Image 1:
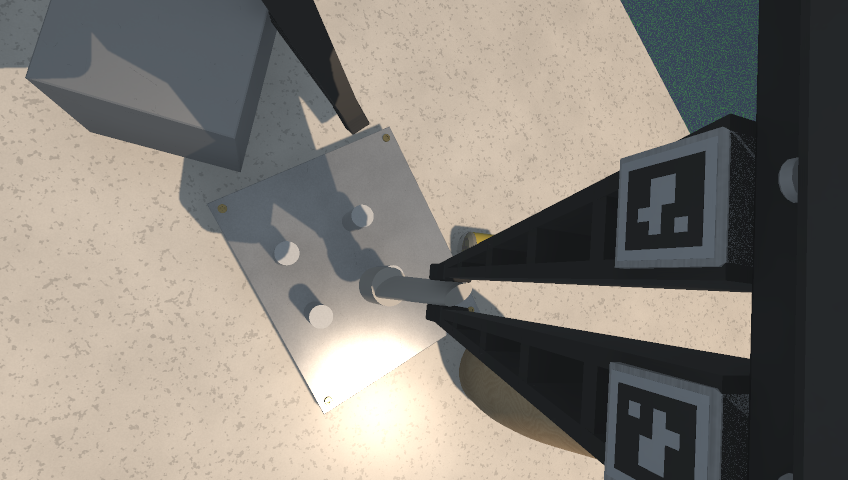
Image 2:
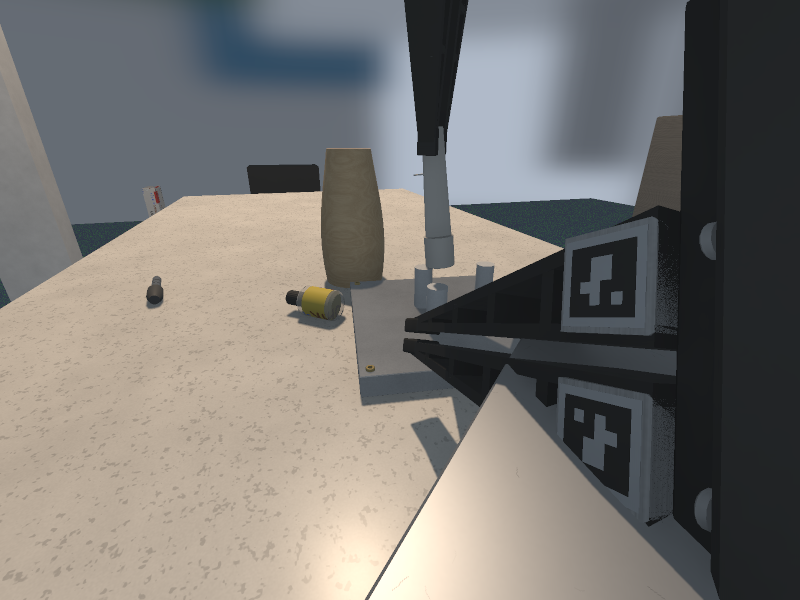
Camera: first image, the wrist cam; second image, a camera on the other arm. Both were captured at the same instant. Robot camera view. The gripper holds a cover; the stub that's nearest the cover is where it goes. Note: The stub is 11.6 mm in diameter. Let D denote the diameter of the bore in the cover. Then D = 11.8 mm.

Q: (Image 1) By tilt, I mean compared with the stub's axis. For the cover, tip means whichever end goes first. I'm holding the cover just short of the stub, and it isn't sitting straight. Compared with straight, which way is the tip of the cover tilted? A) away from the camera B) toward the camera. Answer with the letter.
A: B

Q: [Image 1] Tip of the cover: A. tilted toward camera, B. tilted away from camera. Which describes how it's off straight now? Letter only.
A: A

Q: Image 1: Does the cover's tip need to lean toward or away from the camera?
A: It needs to lean away from the camera.

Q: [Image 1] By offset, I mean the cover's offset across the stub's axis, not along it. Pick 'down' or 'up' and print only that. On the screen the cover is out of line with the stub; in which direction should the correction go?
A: up

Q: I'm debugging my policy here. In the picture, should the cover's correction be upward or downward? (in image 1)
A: Upward

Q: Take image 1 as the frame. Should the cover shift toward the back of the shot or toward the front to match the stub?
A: Toward the back

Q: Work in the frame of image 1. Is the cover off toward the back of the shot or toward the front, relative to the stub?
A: Toward the front
